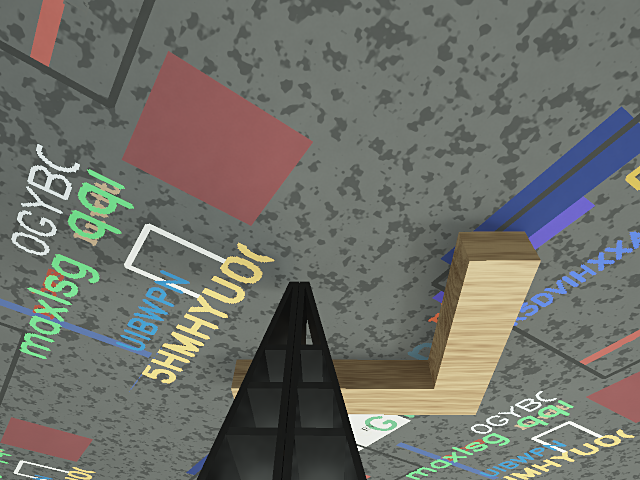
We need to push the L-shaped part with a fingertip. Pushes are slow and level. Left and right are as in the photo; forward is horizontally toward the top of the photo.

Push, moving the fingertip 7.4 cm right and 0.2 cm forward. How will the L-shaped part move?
It slides, and turns clockwise by about 20° (seen from above).
